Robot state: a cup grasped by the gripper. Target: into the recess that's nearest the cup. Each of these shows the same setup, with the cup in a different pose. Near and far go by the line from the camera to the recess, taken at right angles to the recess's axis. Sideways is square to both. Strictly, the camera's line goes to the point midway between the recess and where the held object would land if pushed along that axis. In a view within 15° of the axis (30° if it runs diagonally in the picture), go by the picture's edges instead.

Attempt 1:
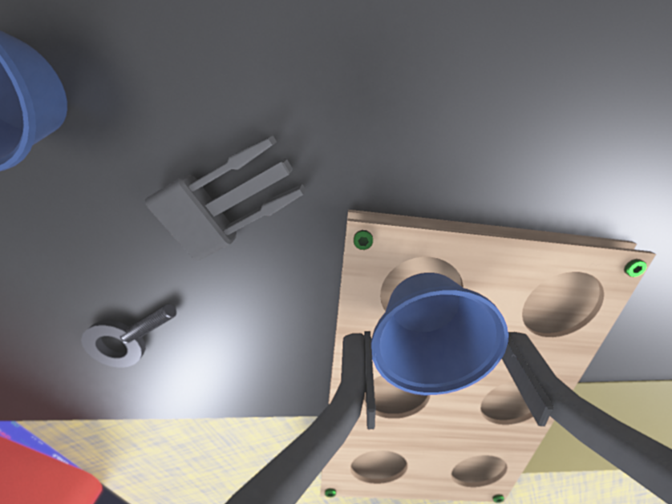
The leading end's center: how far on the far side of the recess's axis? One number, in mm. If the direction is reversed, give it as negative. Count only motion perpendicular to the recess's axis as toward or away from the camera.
0
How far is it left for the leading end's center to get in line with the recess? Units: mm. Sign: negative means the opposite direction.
0
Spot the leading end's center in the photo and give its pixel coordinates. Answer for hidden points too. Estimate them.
[425, 304]
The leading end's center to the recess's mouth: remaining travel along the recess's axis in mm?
6 mm

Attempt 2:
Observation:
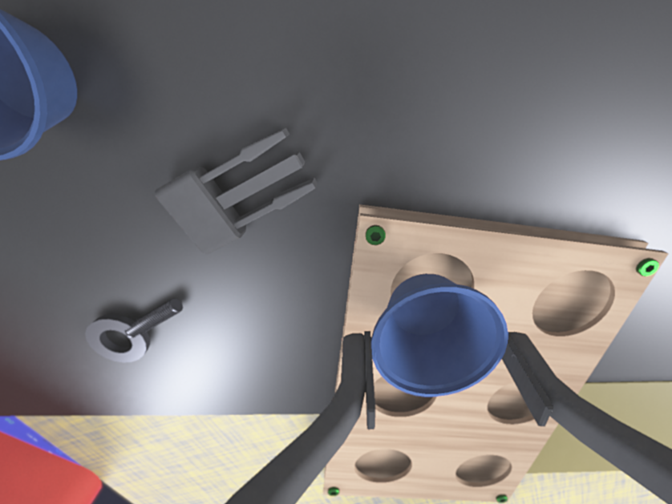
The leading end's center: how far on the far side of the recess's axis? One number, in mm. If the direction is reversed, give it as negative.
1
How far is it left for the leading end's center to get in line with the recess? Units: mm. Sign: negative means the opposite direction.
-4
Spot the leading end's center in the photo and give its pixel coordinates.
[424, 305]
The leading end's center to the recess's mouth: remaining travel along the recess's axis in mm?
6 mm

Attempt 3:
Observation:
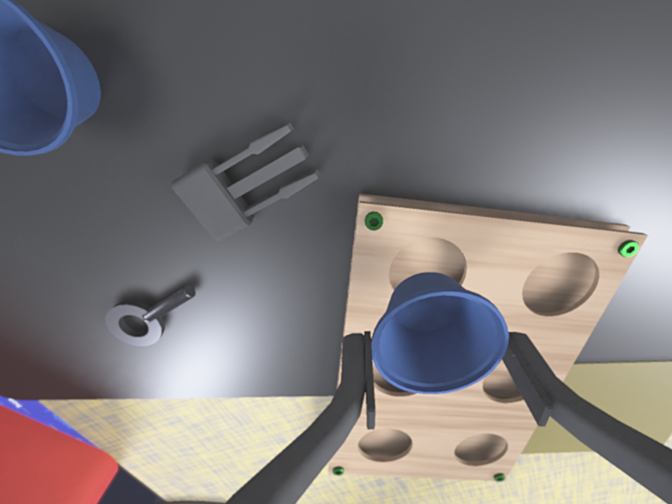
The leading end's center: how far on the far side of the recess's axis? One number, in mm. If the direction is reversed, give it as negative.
1
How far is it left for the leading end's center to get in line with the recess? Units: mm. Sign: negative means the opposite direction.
-4
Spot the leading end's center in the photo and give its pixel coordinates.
[426, 303]
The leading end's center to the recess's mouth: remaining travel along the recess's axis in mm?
16 mm

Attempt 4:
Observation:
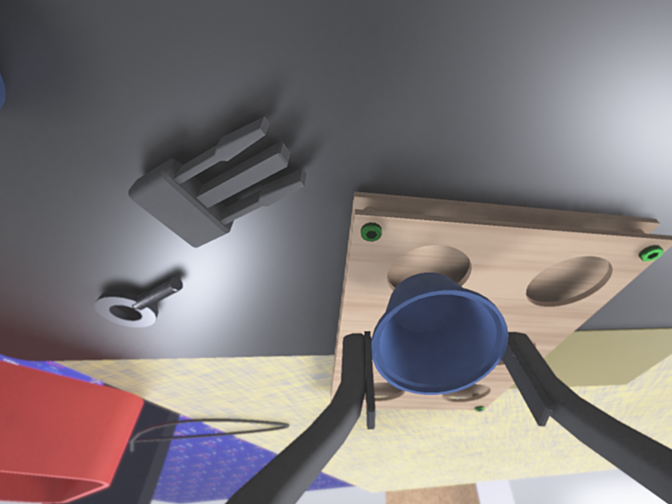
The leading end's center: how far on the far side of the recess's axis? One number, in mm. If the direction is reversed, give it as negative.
2
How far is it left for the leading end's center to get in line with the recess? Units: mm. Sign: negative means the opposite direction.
-3
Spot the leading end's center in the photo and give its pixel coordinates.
[425, 304]
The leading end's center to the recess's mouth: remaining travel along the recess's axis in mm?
10 mm

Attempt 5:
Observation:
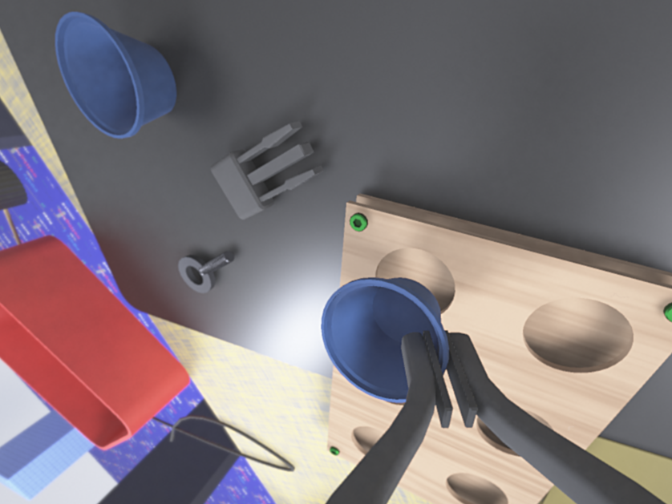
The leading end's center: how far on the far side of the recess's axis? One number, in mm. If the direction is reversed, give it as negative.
3
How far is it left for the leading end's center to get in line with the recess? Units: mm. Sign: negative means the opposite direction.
2
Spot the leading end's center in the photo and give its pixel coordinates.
[404, 312]
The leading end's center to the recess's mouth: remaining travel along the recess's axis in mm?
12 mm

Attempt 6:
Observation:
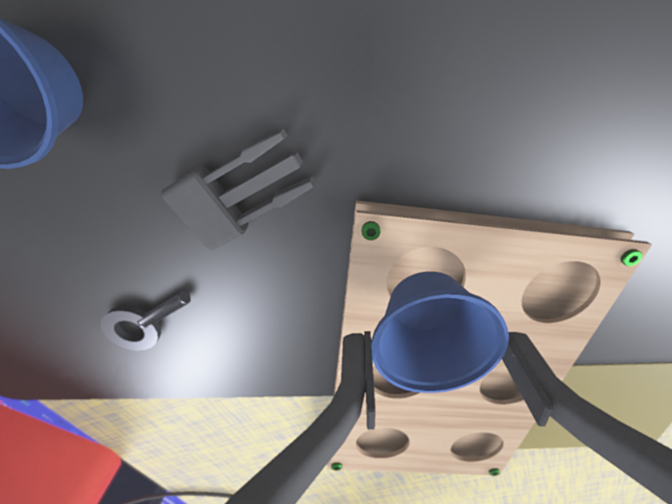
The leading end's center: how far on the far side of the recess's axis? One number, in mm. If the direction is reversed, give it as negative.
-1
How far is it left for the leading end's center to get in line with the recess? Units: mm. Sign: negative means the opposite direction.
-2
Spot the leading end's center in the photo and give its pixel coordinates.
[425, 302]
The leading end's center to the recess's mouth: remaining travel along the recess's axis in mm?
13 mm

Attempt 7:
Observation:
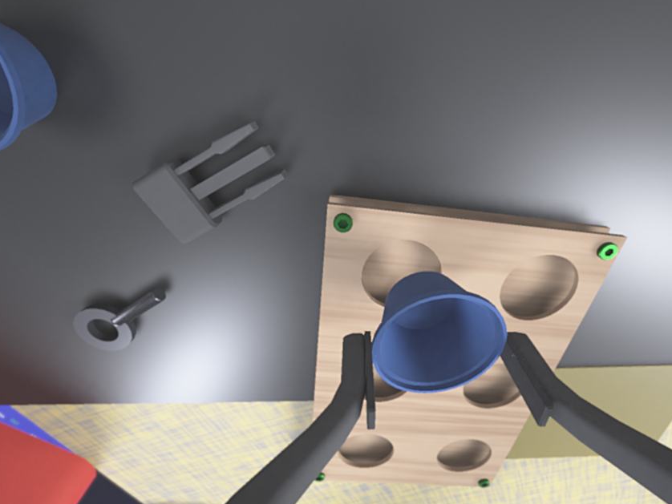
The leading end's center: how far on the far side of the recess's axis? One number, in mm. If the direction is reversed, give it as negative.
4
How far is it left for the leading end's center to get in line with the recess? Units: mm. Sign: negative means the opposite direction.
4
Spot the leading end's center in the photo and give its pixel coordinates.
[421, 302]
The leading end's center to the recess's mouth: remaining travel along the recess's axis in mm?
13 mm

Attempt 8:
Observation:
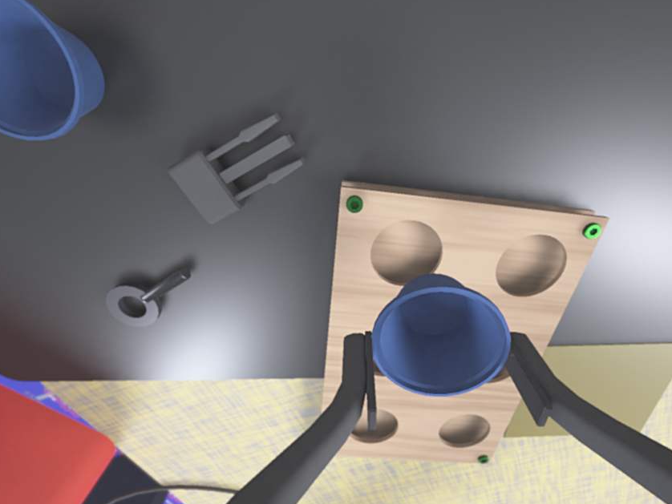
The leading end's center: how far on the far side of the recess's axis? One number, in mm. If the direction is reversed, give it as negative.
8
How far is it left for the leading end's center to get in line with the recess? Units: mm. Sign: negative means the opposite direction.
3
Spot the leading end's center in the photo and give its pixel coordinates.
[432, 305]
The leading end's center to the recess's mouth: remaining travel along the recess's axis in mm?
28 mm
